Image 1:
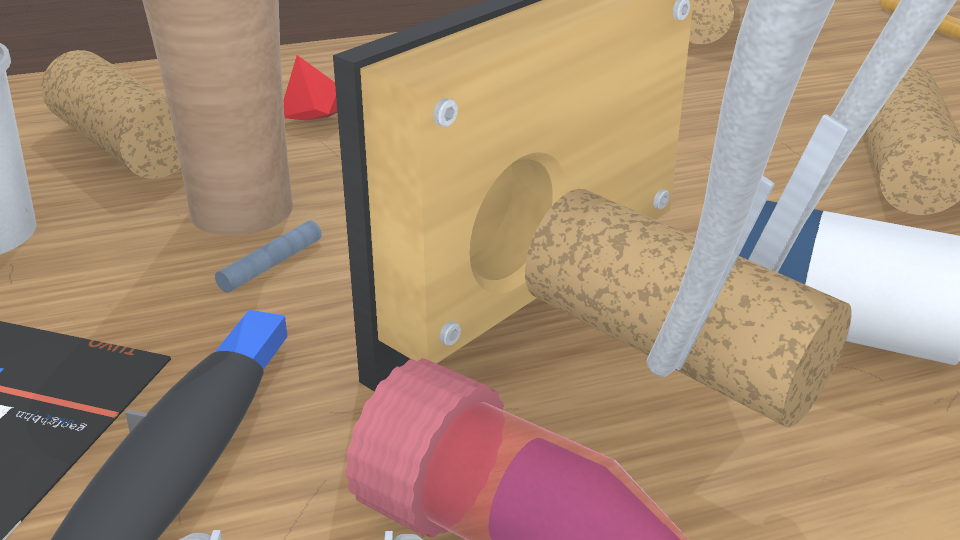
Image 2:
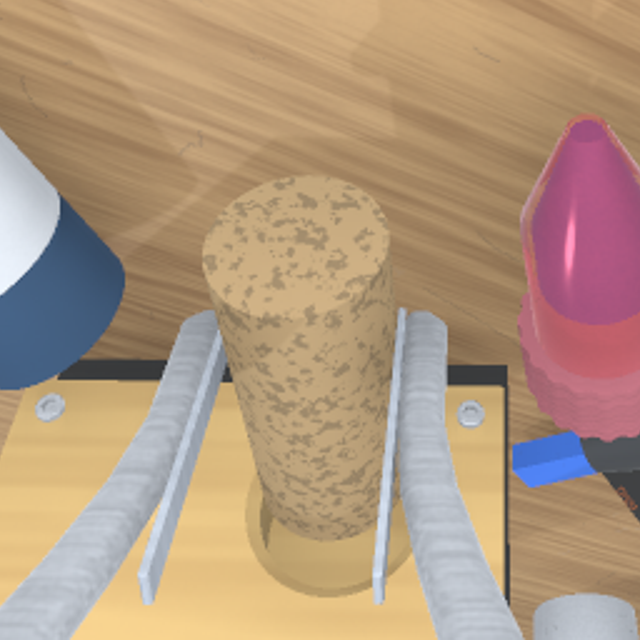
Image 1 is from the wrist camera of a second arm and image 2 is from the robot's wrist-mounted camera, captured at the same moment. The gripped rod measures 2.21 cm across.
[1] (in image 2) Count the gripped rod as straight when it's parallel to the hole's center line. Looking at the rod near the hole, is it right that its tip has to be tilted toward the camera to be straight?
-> No
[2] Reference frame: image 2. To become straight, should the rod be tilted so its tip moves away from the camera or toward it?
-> It should be tilted so its tip moves away from the camera.
